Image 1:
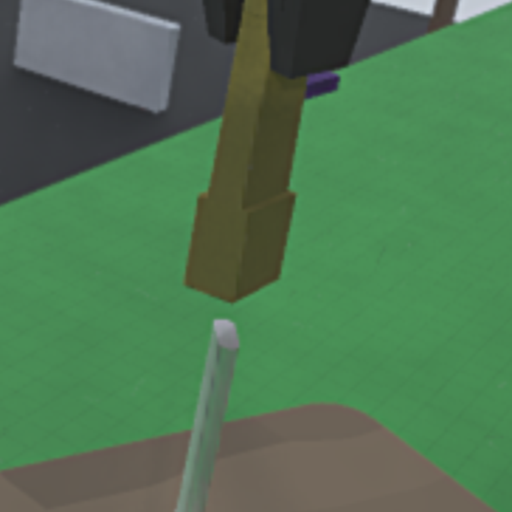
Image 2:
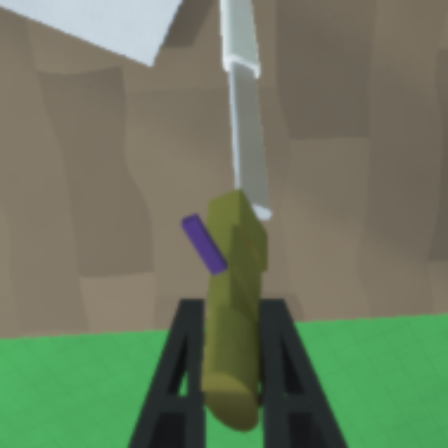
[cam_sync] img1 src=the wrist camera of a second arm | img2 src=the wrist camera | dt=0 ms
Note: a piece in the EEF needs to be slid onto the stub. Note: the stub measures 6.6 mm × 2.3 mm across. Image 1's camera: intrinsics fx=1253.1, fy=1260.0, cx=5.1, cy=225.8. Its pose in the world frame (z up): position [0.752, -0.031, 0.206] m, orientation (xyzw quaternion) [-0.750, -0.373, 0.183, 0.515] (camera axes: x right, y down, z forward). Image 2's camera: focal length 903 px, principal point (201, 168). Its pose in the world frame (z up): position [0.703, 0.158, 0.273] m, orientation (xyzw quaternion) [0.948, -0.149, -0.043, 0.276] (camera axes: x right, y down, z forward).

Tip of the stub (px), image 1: (226, 333)
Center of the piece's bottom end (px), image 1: (231, 283)
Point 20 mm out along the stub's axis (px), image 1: (263, 156)
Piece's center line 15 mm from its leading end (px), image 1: (256, 148)
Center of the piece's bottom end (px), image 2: (238, 217)
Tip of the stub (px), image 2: (253, 210)
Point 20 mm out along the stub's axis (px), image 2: (260, 284)
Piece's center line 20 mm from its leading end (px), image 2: (235, 292)
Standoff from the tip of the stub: 4 mm
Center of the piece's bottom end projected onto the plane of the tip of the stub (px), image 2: (237, 202)
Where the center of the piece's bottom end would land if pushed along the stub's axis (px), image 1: (224, 319)
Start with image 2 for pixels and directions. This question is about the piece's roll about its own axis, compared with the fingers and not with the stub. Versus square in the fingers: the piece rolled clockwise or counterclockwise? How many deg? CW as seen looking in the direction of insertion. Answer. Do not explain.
27° counterclockwise
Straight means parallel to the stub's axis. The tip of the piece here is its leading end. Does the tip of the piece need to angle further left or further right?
Further left
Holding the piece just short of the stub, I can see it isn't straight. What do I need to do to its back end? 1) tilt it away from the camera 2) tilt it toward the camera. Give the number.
1
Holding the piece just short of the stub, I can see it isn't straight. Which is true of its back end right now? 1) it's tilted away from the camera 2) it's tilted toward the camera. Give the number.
2
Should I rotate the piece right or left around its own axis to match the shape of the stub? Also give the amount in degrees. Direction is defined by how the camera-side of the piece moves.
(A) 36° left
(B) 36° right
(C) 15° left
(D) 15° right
A
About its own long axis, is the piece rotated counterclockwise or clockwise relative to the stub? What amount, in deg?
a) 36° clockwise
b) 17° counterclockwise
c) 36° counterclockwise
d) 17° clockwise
a
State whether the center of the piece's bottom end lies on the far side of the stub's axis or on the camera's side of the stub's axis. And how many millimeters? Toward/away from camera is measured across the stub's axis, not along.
2 mm to the camera's side
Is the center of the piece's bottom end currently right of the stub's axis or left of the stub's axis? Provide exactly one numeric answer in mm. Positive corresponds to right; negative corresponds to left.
-3
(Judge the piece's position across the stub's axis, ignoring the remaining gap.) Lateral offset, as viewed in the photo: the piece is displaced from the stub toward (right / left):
Left
